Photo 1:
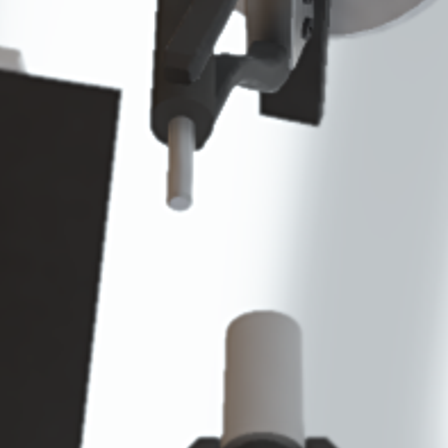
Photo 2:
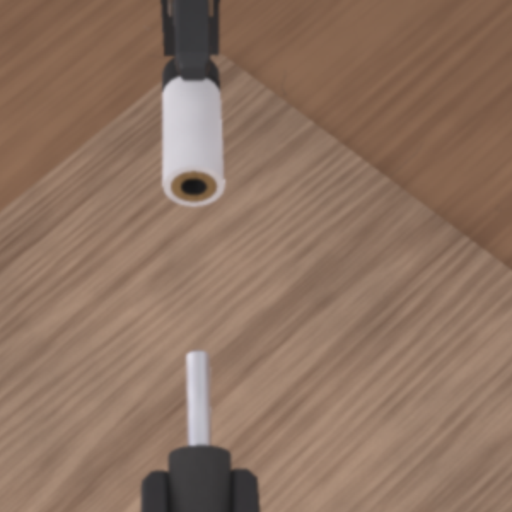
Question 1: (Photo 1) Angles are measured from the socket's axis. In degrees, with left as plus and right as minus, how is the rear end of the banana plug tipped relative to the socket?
+1.8°
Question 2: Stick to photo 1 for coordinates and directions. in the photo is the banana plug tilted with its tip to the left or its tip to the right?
right
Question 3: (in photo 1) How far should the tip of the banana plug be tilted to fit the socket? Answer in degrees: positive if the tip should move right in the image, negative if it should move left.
-1.8°
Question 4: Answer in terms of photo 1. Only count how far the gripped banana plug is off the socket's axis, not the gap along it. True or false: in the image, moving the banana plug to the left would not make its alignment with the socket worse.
False
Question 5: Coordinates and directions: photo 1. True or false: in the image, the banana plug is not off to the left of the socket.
False
